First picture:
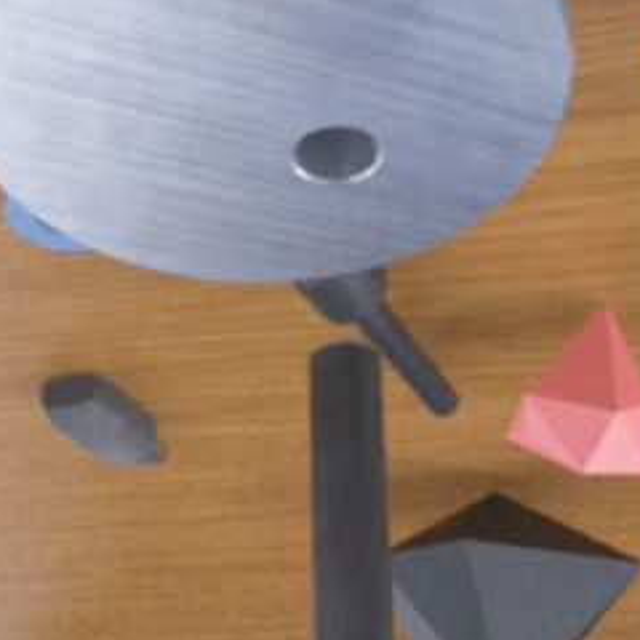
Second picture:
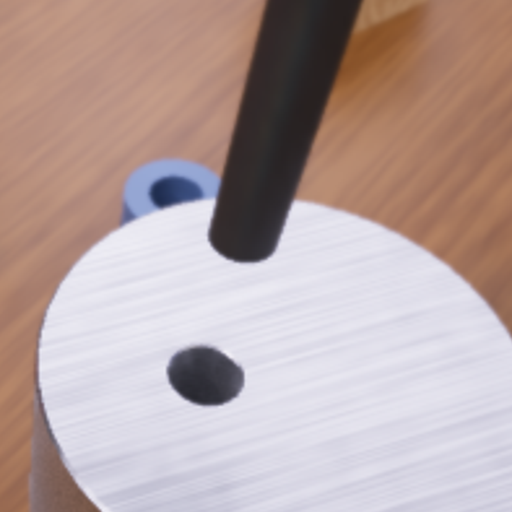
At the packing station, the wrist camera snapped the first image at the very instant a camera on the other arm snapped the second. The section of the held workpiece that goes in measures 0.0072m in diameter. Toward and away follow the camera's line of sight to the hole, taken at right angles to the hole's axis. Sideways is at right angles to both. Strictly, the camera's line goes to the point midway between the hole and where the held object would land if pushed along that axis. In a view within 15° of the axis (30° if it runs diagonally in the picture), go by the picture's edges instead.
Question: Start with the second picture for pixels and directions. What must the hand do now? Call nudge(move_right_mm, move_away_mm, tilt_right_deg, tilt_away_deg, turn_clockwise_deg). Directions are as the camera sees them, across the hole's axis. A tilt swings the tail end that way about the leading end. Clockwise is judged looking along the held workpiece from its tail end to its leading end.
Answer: nudge(0.5, 0.1, 0, 0, 0)
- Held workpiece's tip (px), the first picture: [344, 350]
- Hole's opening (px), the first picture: [336, 156]
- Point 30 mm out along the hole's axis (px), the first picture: [343, 415]
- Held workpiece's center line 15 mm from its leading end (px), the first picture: [349, 492]
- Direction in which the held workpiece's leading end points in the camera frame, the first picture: [0.00, -0.94, 0.34]
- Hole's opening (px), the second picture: [205, 374]
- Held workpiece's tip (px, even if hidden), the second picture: [240, 245]
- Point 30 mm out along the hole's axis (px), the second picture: [261, 193]
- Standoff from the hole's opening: 23 mm
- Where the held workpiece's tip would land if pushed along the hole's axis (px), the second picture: [201, 373]
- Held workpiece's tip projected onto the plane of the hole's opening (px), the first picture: [338, 158]
